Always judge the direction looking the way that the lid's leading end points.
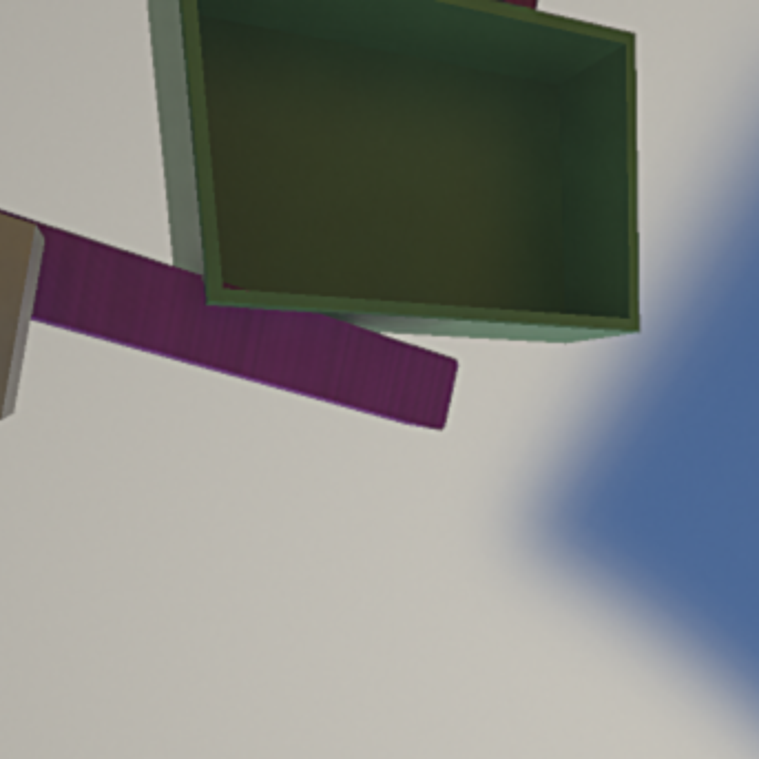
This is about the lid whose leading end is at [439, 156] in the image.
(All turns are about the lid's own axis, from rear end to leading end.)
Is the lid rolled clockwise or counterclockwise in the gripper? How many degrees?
clockwise, 15°
